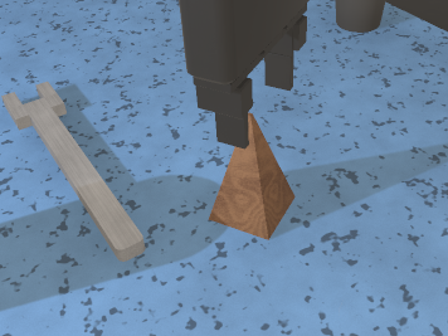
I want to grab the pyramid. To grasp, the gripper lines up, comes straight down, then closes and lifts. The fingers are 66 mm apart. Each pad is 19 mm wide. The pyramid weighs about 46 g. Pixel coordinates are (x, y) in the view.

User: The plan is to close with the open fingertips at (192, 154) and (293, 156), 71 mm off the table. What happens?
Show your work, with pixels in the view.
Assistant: Way in: clear.
Between the pads: nothing. They close 7 mm to the side of it.
Answer: The fingers miss it, and close on air.
